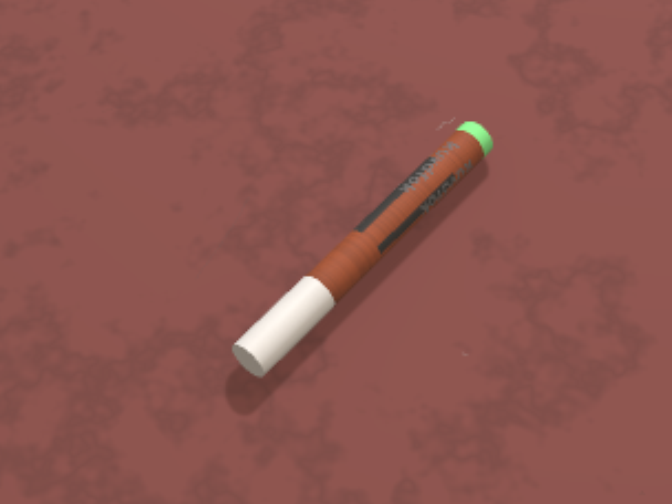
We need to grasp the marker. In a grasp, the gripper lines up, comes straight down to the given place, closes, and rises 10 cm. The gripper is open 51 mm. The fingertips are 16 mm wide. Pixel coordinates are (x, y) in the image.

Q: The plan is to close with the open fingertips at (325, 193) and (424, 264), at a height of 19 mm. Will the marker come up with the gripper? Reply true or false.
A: false
